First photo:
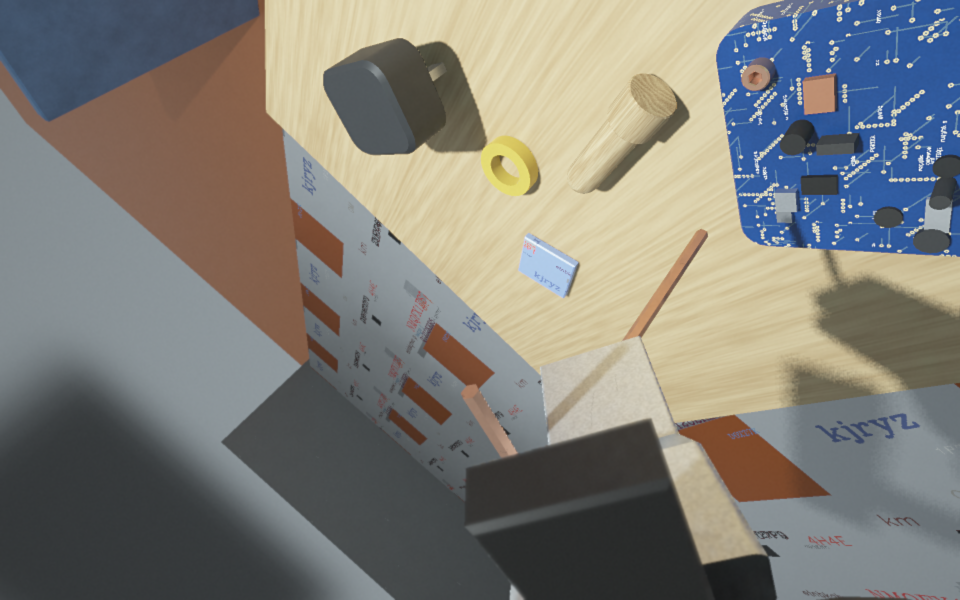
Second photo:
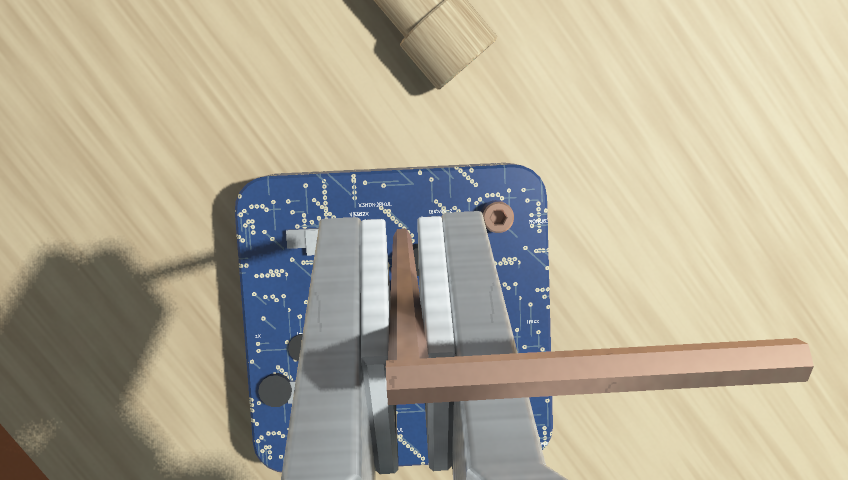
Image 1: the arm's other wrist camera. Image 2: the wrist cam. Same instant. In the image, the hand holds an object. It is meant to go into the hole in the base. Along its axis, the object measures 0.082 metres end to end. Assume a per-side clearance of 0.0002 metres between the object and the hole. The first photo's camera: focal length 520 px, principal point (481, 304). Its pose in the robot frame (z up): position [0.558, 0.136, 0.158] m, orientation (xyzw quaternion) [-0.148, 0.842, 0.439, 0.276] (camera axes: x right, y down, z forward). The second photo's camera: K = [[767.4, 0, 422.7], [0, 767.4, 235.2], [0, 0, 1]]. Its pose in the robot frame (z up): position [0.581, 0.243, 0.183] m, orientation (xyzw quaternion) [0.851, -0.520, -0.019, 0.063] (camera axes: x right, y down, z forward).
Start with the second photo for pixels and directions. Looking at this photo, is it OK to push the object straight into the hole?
Not yet. Move the object 22.0 mm right and 0.9 mm down in the image. Then push it straight in.
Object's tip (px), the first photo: (702, 233)
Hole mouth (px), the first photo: (754, 78)
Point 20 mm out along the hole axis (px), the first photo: (726, 115)
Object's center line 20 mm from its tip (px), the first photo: (669, 282)
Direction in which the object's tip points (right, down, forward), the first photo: [0.59, -0.66, 0.46]
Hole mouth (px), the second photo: (498, 217)
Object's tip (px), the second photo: (402, 236)
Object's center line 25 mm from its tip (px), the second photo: (403, 258)
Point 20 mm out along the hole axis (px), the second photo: (511, 227)
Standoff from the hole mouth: 39.3 mm
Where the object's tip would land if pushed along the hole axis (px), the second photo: (401, 214)
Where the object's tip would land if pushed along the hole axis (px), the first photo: (756, 153)
